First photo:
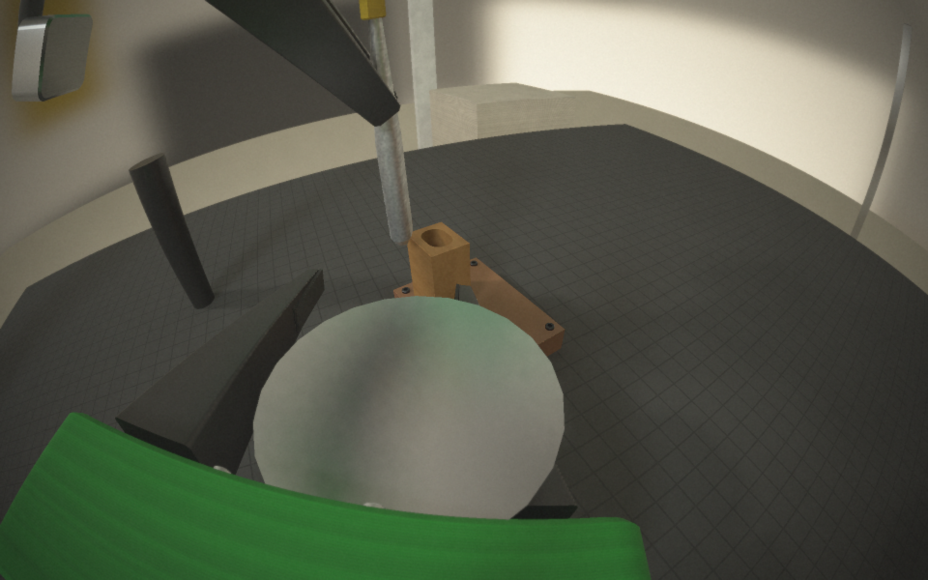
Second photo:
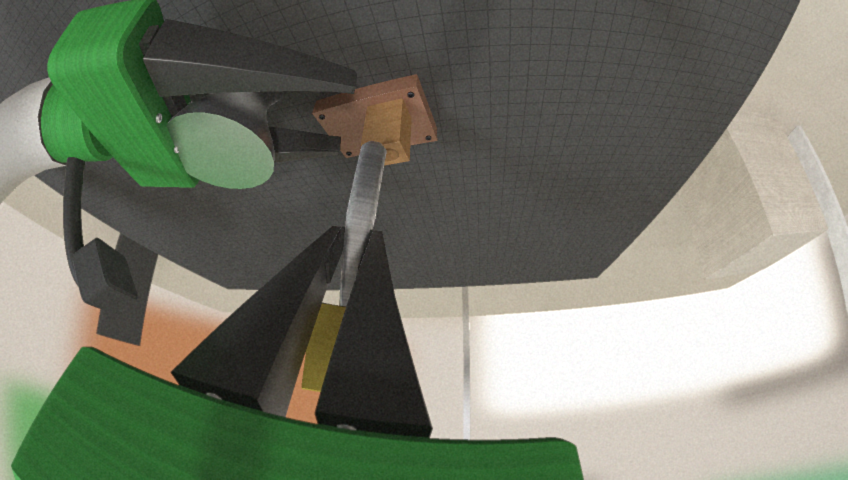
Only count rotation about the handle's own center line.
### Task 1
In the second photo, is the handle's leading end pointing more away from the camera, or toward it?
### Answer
away
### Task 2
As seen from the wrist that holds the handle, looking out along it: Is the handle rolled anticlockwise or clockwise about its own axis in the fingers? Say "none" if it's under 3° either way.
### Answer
clockwise
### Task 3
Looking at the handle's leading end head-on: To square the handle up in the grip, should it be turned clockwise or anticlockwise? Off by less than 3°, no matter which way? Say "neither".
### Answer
clockwise
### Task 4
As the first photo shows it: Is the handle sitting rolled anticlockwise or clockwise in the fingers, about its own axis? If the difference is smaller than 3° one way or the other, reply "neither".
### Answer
clockwise
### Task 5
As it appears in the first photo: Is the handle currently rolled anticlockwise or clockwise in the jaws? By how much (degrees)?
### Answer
13° clockwise
